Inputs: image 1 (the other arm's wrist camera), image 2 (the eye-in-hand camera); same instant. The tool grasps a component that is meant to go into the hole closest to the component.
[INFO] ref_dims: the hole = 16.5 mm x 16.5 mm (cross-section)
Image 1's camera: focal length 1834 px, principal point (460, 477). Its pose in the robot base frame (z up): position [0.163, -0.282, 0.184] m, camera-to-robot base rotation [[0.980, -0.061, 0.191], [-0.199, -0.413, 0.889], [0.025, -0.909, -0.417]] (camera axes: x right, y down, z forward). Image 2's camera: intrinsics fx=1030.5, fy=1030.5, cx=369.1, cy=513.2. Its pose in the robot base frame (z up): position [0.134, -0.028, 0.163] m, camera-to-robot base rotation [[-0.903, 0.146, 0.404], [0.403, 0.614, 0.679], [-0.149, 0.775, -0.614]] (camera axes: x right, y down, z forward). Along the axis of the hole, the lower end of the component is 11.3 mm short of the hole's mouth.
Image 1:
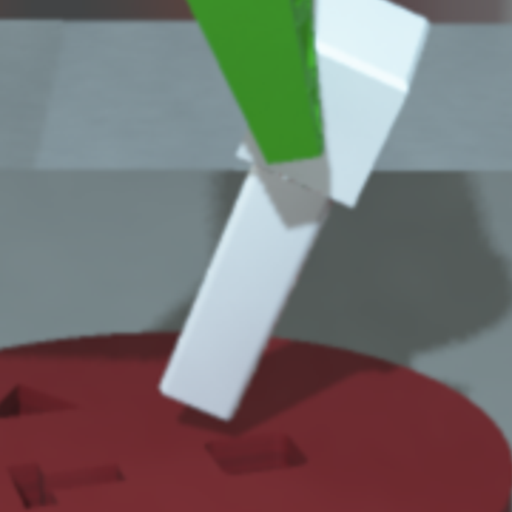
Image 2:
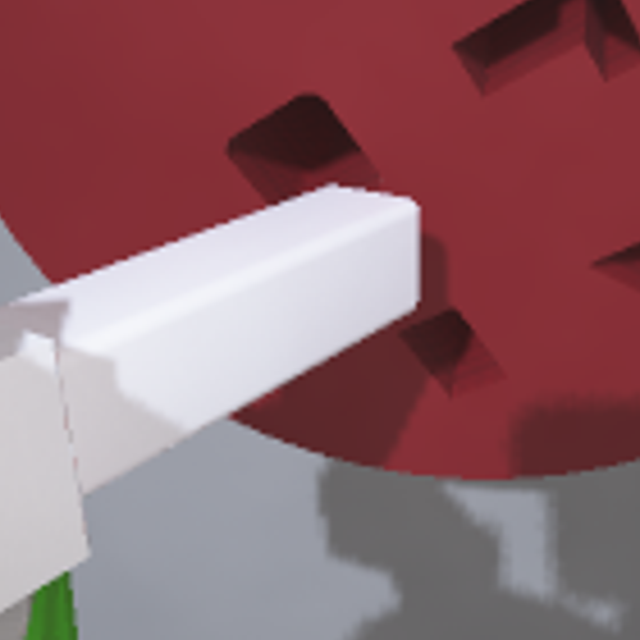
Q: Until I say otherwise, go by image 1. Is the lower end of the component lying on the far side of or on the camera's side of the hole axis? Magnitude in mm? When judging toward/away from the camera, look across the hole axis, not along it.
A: 7 mm to the far side
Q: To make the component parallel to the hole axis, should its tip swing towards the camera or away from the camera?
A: towards
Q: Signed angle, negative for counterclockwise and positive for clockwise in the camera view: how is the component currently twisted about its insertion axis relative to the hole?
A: 28°
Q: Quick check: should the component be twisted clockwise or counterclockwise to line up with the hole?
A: counterclockwise
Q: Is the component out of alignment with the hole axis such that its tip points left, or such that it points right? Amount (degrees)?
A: 18° left
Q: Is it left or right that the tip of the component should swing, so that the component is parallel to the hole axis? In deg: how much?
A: 18° right
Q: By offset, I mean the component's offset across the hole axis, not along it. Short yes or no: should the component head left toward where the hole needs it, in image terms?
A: No
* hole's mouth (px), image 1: (256, 453)
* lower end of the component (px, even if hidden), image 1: (203, 384)
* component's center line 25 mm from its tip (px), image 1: (243, 293)
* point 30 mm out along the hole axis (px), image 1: (252, 301)
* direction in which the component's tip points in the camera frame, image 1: [-0.38, 0.62, 0.69]
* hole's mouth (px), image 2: (303, 165)
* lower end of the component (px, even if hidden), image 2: (374, 247)
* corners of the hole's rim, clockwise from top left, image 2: (218, 145), (314, 85), (388, 186), (294, 236)
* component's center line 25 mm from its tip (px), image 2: (250, 304)
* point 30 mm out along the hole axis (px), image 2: (255, 312)
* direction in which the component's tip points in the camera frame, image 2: [0.56, -0.44, 0.71]
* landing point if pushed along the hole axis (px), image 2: (386, 195)
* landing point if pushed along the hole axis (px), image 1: (205, 439)
